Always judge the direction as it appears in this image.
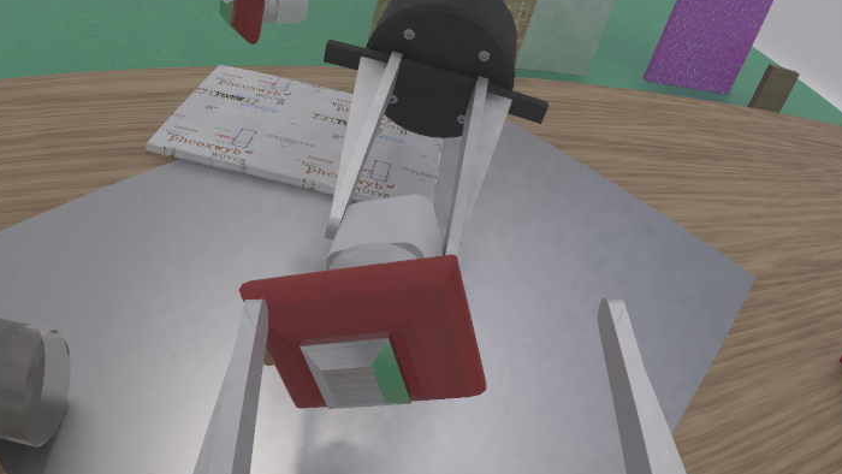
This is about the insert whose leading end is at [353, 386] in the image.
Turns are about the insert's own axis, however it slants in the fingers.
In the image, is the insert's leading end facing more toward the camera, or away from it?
Toward
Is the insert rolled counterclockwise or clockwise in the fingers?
Counterclockwise
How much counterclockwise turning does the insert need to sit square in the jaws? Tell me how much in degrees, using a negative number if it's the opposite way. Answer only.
-28
